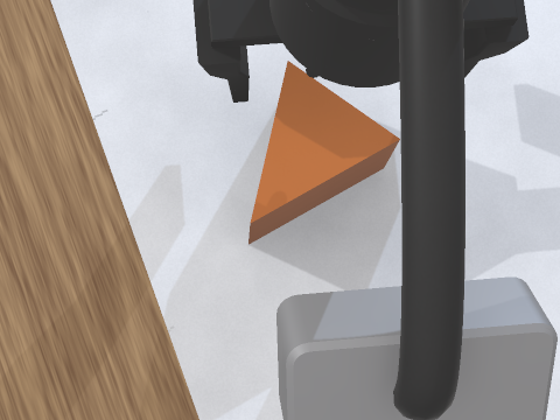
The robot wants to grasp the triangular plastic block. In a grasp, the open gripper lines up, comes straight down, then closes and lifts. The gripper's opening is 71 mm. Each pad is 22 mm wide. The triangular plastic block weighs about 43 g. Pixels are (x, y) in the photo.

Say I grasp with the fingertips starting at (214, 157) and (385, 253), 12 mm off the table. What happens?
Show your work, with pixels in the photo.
Way in: clear.
The fingers overlap it by 25 mm from their tips.
Width at the pads: 25 mm
Once gripped, the pads press on it about 25° from head-on.
Weight: about 43 g
Center of mass: (308, 155), 15 mm horizontally from the middle of where it's gripped
The pads can hold that.
Answer: It's held firmly, and lifts cleanly.
